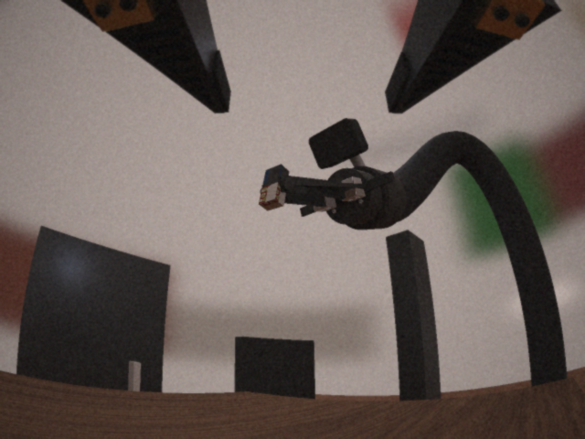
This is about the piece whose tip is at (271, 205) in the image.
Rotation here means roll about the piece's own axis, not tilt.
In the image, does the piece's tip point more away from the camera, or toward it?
toward
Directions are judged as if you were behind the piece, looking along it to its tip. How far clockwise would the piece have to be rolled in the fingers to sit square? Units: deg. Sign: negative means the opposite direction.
8
